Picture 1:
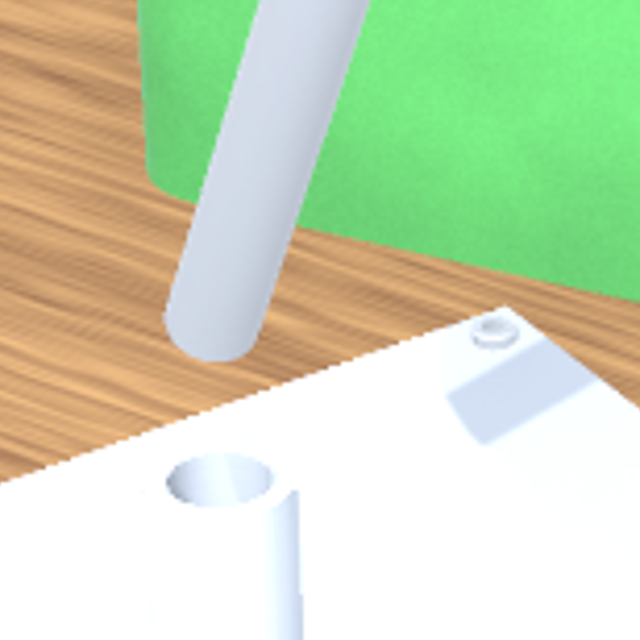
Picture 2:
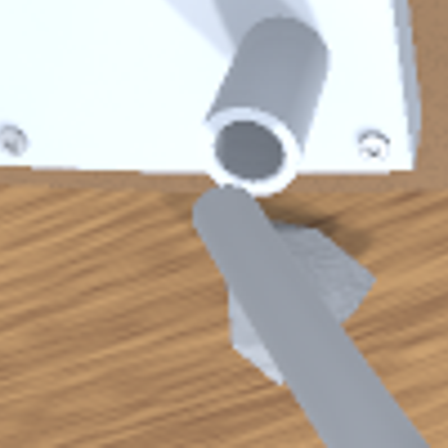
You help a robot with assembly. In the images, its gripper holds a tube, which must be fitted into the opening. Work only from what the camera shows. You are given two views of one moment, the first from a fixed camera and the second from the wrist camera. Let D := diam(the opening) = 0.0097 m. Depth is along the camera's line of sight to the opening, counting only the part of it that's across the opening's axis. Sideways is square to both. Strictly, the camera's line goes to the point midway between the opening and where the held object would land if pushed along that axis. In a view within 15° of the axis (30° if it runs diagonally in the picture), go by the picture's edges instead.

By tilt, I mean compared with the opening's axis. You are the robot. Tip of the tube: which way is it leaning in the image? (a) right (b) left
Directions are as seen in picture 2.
b
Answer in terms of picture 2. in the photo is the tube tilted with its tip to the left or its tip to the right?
left
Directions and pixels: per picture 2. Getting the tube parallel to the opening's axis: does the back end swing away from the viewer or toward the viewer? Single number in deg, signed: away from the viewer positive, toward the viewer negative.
11
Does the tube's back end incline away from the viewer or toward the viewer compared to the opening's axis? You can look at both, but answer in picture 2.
Toward
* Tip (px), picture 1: (211, 322)
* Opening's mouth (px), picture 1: (219, 476)
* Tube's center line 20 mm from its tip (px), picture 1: (252, 194)
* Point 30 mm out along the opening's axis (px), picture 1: (204, 191)
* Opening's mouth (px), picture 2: (247, 152)
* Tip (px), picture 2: (224, 213)
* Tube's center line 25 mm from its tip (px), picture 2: (288, 315)
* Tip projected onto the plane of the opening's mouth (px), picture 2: (248, 152)
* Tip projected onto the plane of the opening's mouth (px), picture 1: (219, 476)
